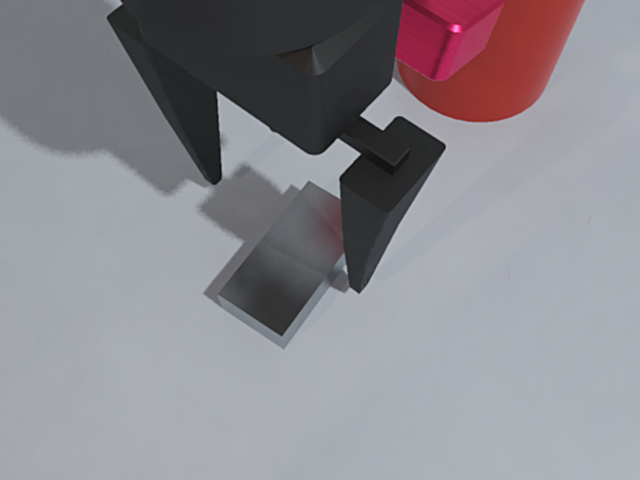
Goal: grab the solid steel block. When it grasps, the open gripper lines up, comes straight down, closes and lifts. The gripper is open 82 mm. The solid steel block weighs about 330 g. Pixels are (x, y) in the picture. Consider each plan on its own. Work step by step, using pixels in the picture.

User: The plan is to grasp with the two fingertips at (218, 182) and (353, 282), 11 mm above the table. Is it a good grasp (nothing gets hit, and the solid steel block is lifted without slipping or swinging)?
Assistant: Way in: clear.
The fingers overlap it by 7 mm from their tips.
Width at the pads: 35 mm
Once gripped, the pads press on it about 10° from head-on.
Weight: about 330 g
Center of mass: (296, 262), 8 mm horizontally from the middle of where it's gripped
The pads can hold that.
Answer: Yes.

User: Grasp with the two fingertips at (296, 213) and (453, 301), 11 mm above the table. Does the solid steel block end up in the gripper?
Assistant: Way in: a finger hits the solid steel block at (298, 203).
Answer: No

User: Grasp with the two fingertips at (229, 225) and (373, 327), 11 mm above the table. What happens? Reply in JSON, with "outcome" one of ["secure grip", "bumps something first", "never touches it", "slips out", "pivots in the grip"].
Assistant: Way in: clear.
The fingers overlap it by 7 mm from their tips.
Width at the pads: 34 mm
Once gripped, the pads press on it head-on.
Weight: about 330 g
Center of mass: (296, 262), 5 mm horizontally from the middle of where it's gripped
The pads can hold that.
Answer: {"outcome": "secure grip"}

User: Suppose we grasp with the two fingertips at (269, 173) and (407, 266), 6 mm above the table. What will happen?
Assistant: Way in: clear.
The fingers overlap it by 11 mm from their tips.
Width at the pads: 33 mm
Once gripped, the pads press on it head-on.
Weight: about 330 g
Center of mass: (296, 262), 30 mm horizontally from the middle of where it's gripped
The pads can hold that.
Answer: It's held firmly, and lifts cleanly.

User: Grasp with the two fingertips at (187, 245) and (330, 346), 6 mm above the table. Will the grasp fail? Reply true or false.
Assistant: Way in: clear.
The fingers overlap it by 12 mm from their tips.
Width at the pads: 34 mm
Once gripped, the pads press on it head-on.
Weight: about 330 g
Center of mass: (296, 262), 22 mm horizontally from the middle of where it's gripped
The pads can hold that.
Answer: false

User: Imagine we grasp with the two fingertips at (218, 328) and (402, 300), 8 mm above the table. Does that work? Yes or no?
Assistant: Way in: clear.
The fingers overlap it by 10 mm from their tips.
They meet a corner or a slope.
That's too steep for friction to hold.
Answer: No
